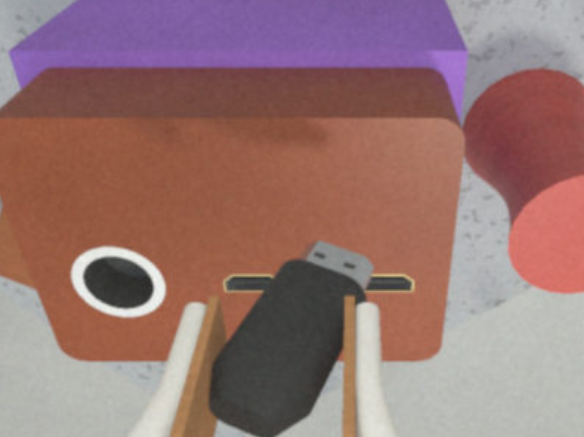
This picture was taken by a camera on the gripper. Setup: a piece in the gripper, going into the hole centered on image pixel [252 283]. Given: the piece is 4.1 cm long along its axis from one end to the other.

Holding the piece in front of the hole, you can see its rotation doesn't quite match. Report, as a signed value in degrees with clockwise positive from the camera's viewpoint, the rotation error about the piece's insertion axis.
+8 degrees

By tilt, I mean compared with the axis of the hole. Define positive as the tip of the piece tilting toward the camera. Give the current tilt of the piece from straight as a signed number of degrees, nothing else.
4

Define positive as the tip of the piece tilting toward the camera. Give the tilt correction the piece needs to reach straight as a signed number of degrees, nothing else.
-4

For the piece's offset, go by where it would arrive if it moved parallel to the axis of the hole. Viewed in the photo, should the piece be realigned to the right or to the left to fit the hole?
Left

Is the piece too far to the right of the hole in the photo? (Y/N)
Y

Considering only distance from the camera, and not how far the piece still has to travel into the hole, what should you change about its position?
Move it farther from the camera

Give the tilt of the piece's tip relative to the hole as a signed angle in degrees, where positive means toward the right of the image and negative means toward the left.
+20°
